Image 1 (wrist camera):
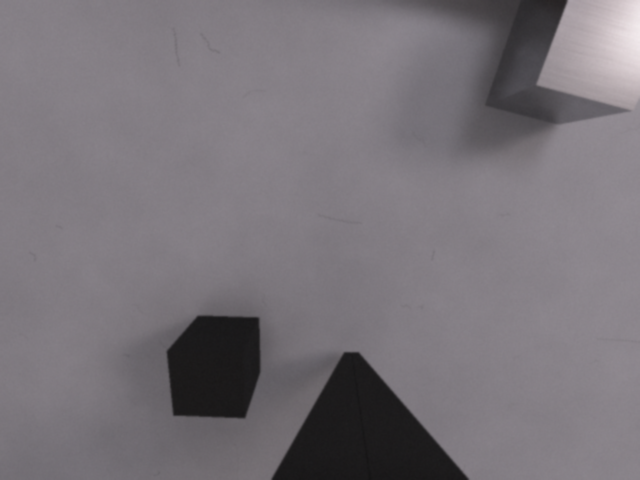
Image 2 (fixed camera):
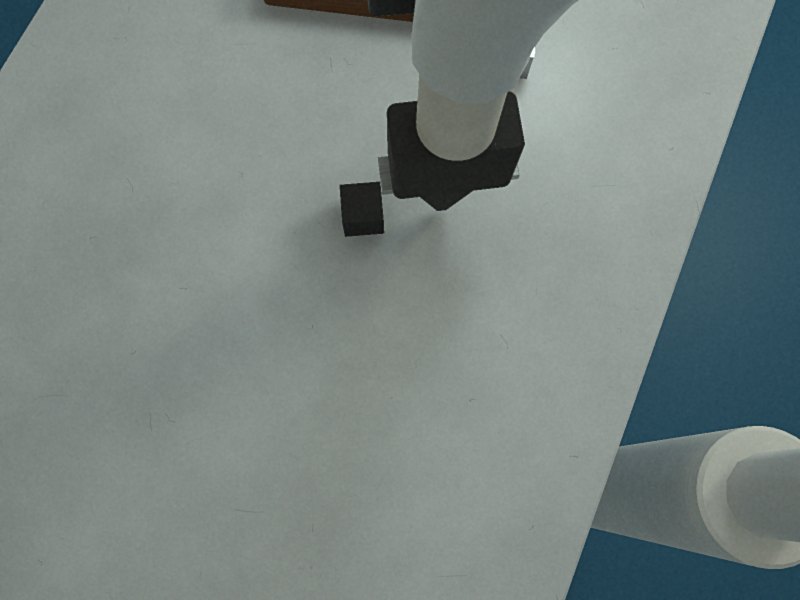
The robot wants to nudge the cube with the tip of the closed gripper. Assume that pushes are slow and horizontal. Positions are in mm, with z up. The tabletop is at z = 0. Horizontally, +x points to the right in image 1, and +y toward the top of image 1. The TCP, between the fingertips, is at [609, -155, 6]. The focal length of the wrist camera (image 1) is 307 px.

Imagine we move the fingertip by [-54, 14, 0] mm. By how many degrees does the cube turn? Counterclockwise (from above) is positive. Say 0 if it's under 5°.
40
